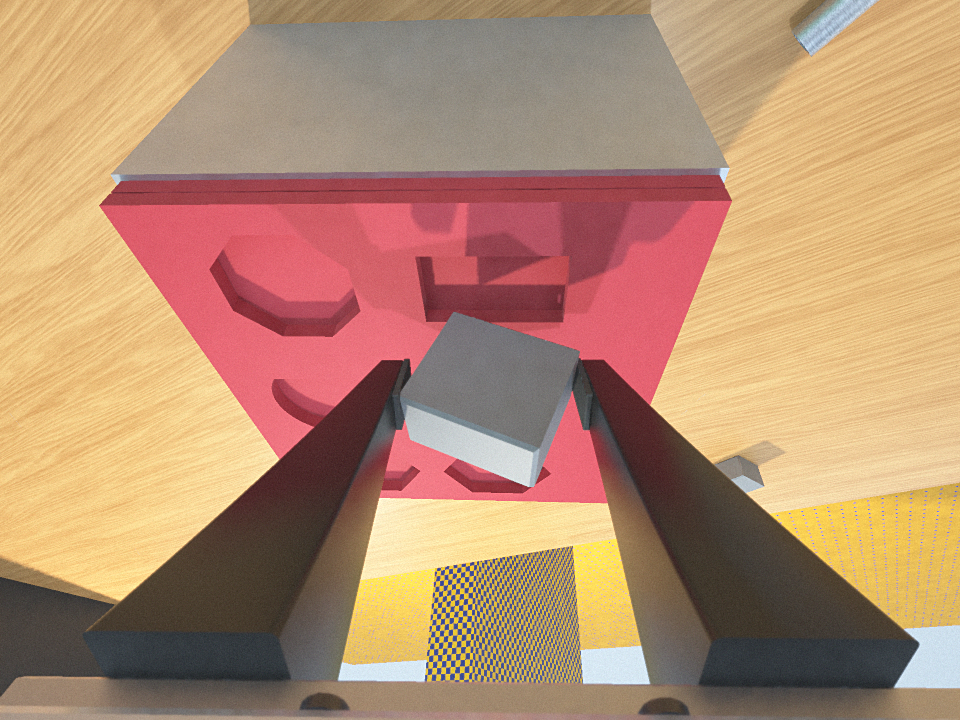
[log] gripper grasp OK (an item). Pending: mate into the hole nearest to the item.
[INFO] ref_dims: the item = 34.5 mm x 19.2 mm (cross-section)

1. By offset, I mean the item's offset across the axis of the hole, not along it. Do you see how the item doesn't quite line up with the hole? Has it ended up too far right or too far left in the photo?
It's ended up too far right.
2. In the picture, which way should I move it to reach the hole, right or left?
left
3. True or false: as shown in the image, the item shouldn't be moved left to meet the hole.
False
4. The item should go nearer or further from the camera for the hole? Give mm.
Nearer, 11.8 mm.
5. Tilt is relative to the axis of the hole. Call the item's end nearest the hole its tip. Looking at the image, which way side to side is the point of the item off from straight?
Right
